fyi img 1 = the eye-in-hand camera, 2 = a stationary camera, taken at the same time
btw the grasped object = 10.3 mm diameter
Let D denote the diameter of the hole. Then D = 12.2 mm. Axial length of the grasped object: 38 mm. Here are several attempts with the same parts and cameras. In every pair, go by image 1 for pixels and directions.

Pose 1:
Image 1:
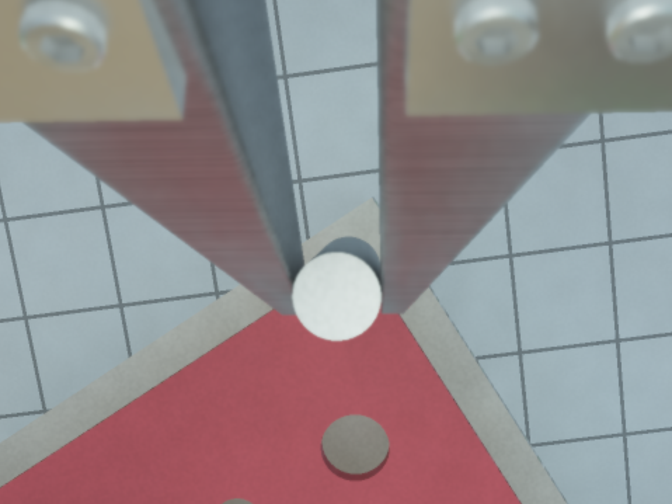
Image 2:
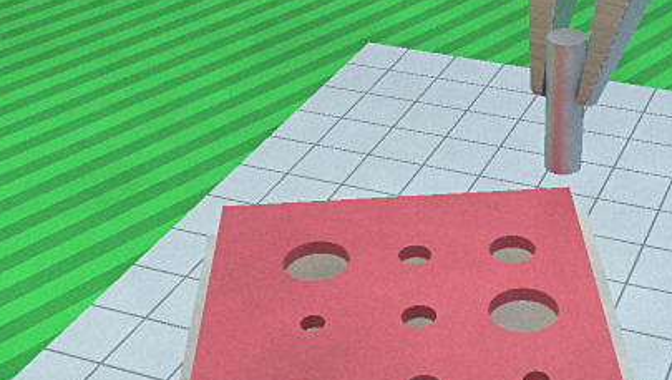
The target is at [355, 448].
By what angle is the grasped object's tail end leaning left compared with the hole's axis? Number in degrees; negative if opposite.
0.0
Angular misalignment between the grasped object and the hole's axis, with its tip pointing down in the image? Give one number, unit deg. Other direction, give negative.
0.0
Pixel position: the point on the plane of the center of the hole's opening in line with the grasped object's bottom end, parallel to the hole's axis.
[350, 265]
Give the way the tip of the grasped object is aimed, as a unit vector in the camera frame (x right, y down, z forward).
[0.01, -0.19, 0.98]

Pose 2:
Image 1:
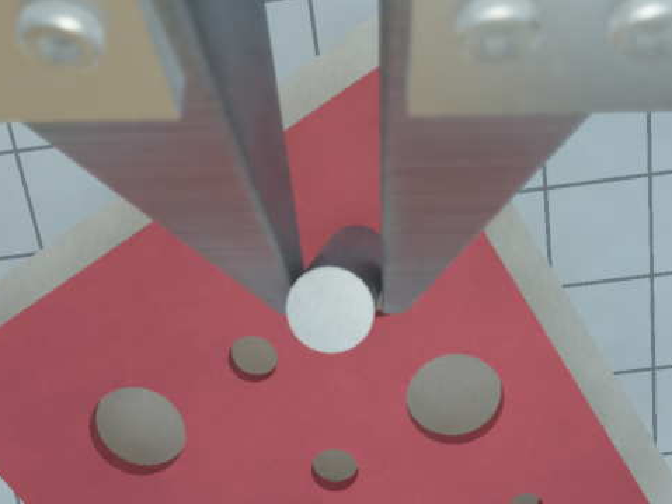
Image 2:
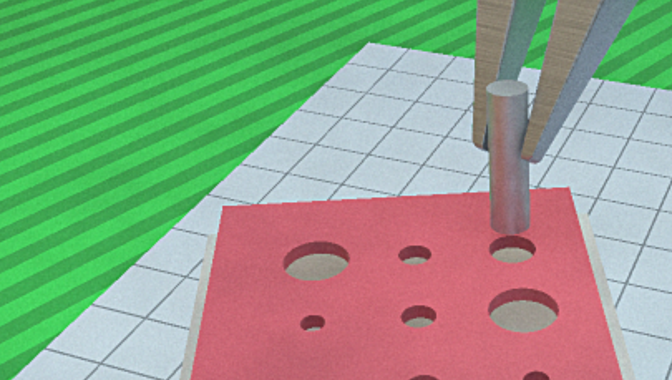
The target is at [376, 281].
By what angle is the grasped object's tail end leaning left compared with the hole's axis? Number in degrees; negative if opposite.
3.4
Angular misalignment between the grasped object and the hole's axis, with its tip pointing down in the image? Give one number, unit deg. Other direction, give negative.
3.8
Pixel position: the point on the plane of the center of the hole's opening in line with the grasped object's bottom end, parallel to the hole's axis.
[357, 252]
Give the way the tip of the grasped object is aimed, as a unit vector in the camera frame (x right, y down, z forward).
[0.07, -0.28, 0.96]

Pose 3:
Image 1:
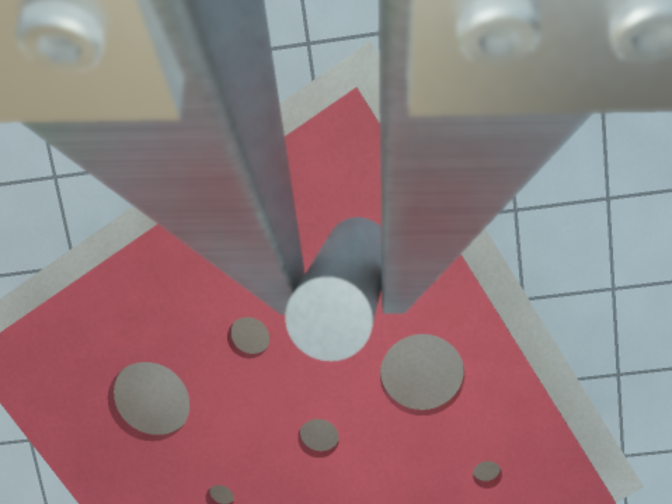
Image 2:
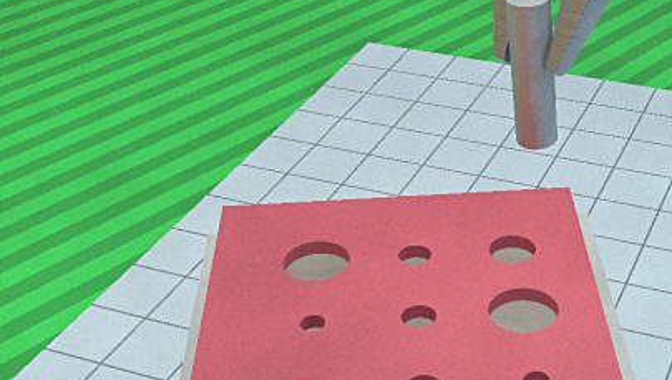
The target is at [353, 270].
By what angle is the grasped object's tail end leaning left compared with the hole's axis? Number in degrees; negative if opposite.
2.0
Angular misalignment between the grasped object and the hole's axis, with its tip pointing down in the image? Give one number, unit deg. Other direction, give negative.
-4.7
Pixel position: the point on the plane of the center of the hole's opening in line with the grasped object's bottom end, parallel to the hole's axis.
[366, 228]
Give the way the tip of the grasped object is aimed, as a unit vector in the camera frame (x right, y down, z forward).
[0.08, -0.34, 0.94]
